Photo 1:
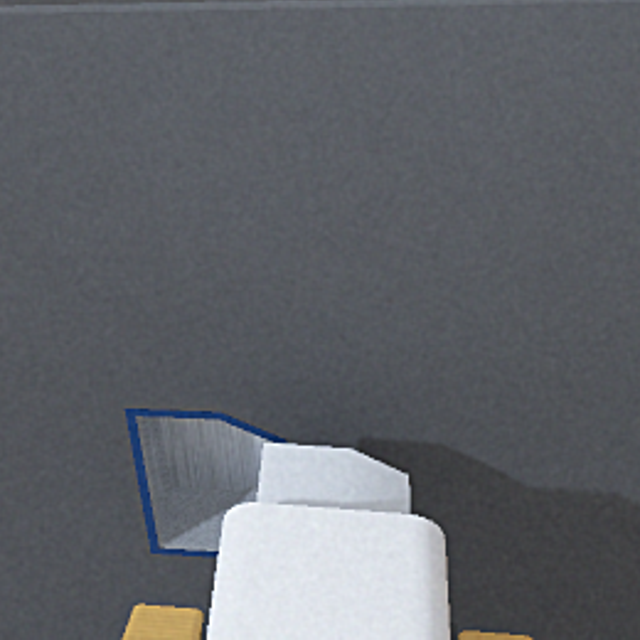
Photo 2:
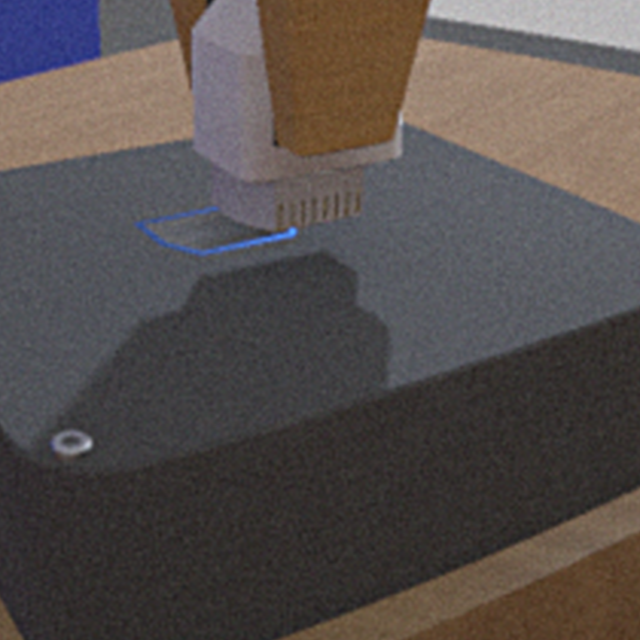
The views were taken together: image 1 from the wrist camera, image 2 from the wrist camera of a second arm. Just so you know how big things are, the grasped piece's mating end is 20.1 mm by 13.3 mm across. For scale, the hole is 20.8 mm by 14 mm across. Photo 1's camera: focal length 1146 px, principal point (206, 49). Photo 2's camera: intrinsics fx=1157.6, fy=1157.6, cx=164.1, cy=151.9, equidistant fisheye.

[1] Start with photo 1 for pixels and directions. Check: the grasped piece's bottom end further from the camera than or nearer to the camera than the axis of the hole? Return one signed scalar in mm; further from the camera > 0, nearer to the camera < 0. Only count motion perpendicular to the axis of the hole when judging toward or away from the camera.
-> -6
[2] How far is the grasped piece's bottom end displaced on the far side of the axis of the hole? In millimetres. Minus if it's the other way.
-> -6
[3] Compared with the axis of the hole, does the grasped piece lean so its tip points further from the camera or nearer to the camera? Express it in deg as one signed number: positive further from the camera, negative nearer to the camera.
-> 0
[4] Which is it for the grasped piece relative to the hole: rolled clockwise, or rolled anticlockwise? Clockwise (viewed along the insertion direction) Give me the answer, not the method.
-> clockwise
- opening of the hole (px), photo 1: (213, 488)
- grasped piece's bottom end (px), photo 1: (335, 517)
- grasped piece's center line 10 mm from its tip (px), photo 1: (331, 613)
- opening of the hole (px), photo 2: (224, 227)
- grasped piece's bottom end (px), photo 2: (296, 208)
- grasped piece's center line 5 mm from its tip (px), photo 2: (296, 175)
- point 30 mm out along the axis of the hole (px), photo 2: (221, 32)
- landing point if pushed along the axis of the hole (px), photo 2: (295, 250)
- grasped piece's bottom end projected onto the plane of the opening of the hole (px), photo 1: (337, 463)
